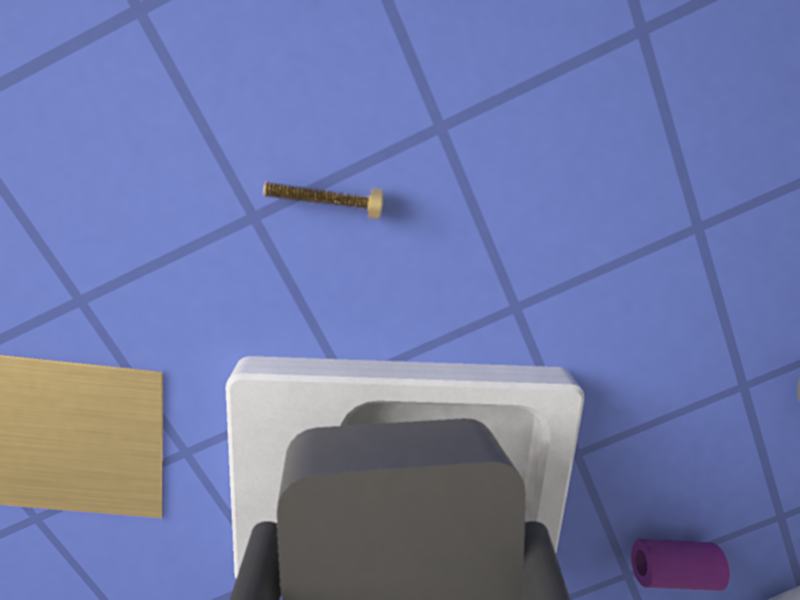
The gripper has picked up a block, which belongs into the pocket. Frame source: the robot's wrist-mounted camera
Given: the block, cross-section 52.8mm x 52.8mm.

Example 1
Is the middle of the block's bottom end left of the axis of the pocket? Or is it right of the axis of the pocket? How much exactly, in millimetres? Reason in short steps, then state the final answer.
Leading end at (393, 518), pocket at (440, 493)
Gap along the axis ≈ 12.6 mm
Pushed straight in, it lands at (392, 487)
Its miss has a component of 47.2 px left
Scale that way ≈ 3.57 px/mm
Offset = 47.2 / 3.57 = 13.2 mm
=> 13.2 mm left

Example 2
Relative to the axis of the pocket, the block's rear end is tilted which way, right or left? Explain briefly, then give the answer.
Leading end at (393, 518)
20 mm back along its center line: (403, 570)
If it were straight, that would be at (395, 580)
The difference has a component of 8.5 px right
At about 4.49 px/mm, that's 8.5 / 4.49 = 1.9 mm
Its rear end leans asin(1.9 / 20) = 5° that way, so its leading end points left
=> right

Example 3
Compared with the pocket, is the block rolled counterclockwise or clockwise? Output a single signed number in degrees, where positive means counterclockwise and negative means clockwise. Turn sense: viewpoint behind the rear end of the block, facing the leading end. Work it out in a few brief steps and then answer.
Across its leading end, its midline runs from (289, 527) to (493, 510)
Matched to the pocket, that would run from (289, 521) to (492, 516)
So it's rolled about 3° counterclockwise
=> +3

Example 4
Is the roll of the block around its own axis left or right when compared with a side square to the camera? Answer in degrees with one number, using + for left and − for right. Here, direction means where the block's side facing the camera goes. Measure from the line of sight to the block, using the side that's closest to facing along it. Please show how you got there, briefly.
Across its leading end, its midline runs from (289, 527) to (493, 510)
Square to the camera, that would run from (291, 542) to (492, 496)
So it's rolled about 9° right
=> -9

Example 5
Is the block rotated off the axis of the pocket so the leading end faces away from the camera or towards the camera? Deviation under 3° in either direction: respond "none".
away

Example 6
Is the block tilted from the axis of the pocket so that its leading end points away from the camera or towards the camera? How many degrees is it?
7° away

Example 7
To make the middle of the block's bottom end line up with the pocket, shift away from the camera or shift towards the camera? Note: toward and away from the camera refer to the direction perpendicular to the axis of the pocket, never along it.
away

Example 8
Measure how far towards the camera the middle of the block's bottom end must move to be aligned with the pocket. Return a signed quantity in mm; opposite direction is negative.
-3.8
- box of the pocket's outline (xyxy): [341, 405, 548, 571]
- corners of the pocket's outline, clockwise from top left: (345, 405), (548, 411), (523, 571), (341, 569)
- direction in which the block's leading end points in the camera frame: [-0.12, -0.19, 0.97]
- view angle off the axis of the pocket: 38°
